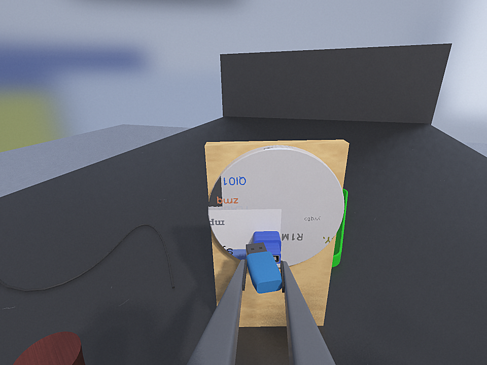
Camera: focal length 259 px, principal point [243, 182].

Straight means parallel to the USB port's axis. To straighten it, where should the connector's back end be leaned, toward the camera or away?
It should be leaned toward the camera.
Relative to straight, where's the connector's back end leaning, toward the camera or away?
It's leaning away from the camera.
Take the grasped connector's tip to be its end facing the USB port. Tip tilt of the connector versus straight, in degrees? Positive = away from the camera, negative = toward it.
-2°
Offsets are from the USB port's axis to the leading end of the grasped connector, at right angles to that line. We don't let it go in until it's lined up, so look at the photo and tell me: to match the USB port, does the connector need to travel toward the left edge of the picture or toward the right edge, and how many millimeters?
Toward the right edge, 9 mm
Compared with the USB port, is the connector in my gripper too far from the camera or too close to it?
It's too close to the camera.
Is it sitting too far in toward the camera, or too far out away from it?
Too far in toward the camera
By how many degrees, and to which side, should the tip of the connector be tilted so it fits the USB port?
10° to the right
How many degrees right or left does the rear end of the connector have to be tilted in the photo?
10° left.
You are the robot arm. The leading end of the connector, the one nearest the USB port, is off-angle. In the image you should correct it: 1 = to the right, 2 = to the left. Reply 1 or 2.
1
